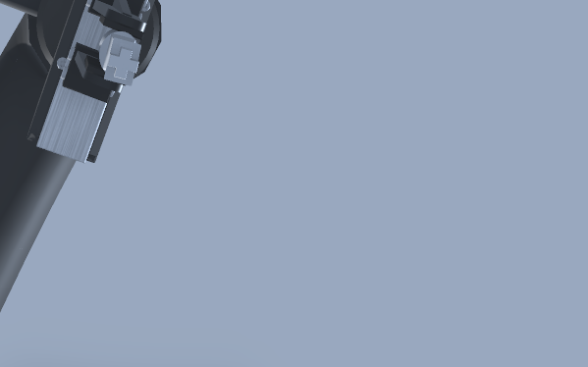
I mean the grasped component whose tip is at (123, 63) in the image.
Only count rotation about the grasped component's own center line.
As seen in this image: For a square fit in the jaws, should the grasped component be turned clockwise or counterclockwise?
Clockwise
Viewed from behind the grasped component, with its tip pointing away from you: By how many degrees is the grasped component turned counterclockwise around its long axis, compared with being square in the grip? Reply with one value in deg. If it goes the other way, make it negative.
-6.3
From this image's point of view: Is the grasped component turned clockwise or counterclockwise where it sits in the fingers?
Counterclockwise
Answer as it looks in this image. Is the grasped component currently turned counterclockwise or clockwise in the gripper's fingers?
Counterclockwise
